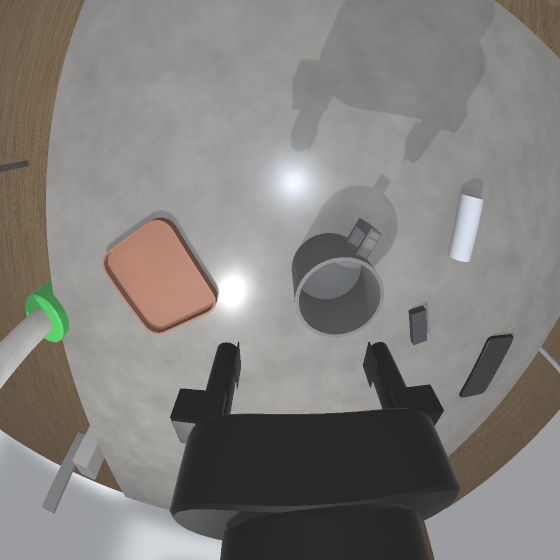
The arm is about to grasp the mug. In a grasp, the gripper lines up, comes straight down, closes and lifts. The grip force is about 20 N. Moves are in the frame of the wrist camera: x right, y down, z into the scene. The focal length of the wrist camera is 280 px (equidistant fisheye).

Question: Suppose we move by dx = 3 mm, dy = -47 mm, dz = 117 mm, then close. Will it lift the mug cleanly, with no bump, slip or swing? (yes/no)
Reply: yes
